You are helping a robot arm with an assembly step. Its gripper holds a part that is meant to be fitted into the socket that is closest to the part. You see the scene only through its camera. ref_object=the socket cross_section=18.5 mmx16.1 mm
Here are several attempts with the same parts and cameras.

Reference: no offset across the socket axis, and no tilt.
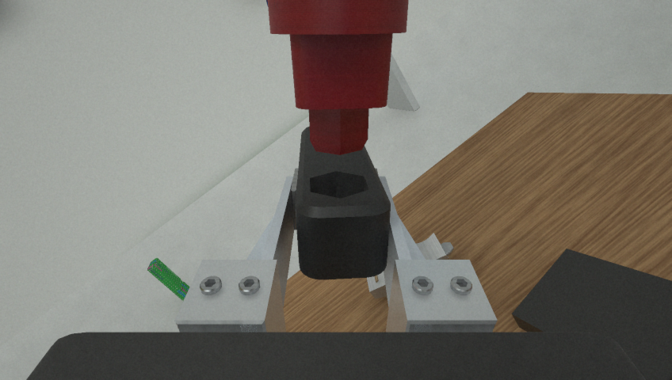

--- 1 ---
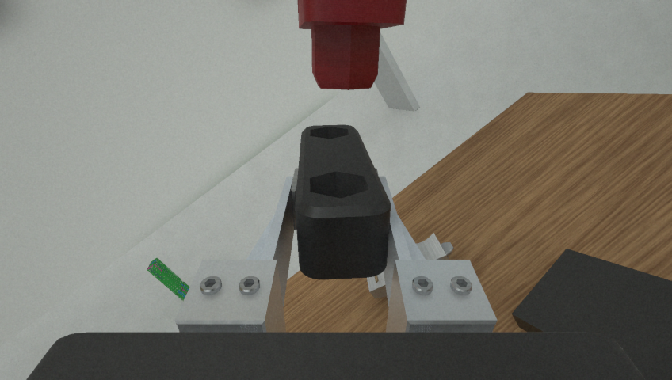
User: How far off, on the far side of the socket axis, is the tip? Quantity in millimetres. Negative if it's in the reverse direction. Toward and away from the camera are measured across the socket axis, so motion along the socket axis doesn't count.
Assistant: -1.3

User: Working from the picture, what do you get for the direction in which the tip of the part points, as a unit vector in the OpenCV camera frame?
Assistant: [-0.01, 0.92, 0.38]

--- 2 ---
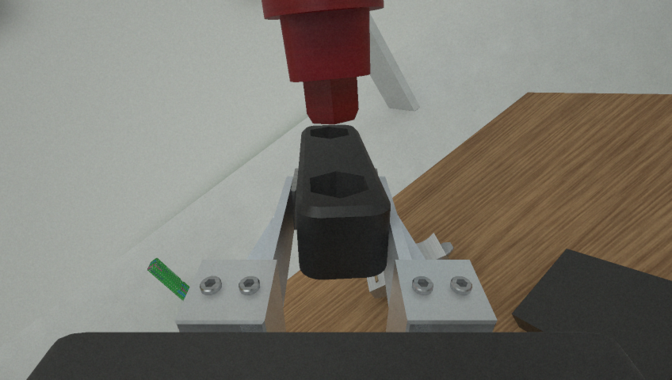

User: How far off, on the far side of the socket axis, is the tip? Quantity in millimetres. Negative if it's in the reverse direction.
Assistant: 12.7

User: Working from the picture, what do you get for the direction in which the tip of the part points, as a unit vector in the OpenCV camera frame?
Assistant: [0.08, 0.90, 0.43]

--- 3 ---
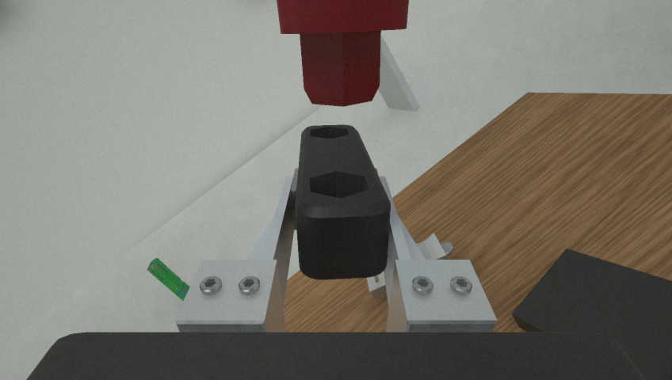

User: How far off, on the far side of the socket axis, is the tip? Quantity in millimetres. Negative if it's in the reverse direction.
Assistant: -15.3

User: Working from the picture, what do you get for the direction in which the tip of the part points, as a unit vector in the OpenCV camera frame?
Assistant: [0.04, 0.89, 0.46]

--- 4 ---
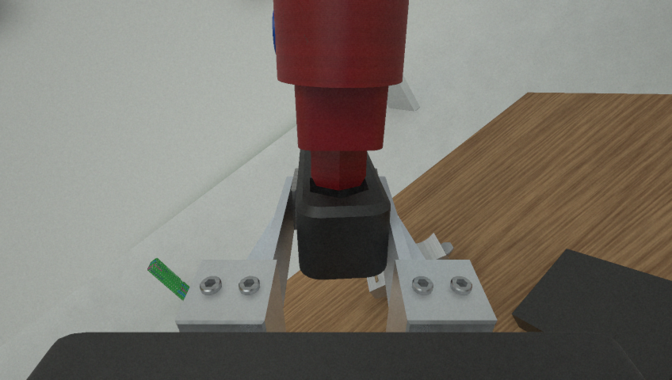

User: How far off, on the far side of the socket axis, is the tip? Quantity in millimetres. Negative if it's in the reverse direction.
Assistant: 0.6

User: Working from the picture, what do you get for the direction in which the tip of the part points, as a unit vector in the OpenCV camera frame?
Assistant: [-0.01, 0.92, 0.38]

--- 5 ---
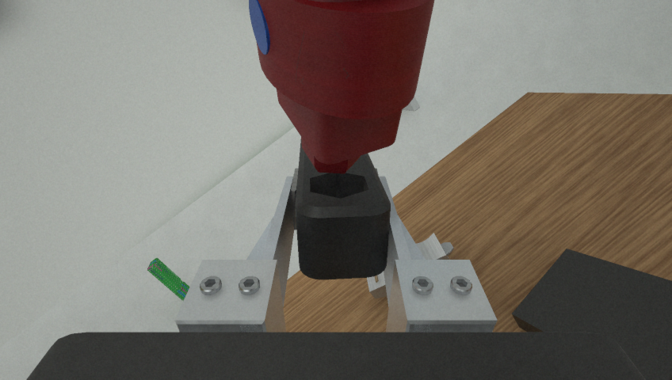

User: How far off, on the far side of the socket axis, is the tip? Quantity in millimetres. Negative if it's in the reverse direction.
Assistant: 1.6

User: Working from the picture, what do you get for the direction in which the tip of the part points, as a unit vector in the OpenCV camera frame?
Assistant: [-0.01, 0.68, 0.73]

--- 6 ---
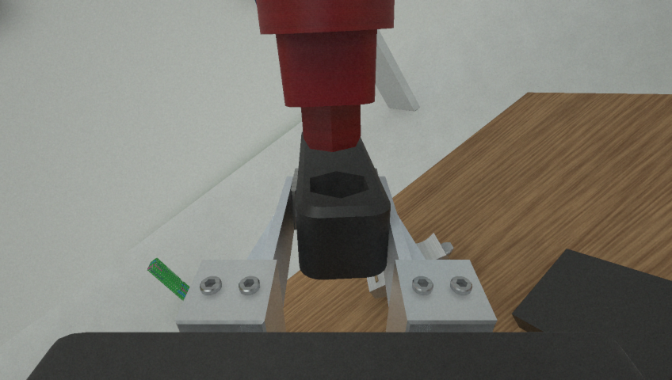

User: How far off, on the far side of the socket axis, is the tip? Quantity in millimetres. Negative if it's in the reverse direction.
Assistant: 1.2

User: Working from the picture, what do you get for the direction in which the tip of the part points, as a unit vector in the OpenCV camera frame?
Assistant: [0.04, 0.90, 0.43]
